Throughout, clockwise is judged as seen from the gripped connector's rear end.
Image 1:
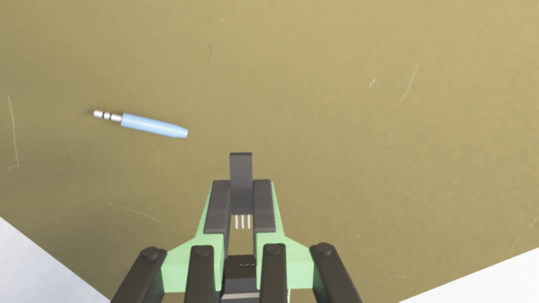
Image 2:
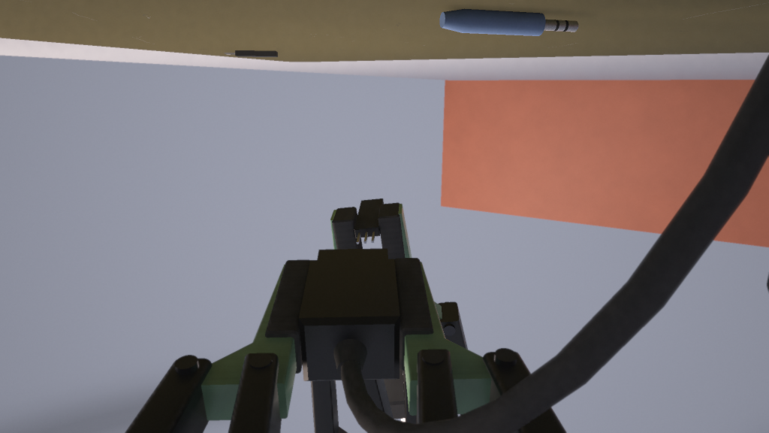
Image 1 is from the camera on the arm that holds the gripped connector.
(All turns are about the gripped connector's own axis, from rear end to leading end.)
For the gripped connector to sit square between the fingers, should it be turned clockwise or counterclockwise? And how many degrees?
0 degrees
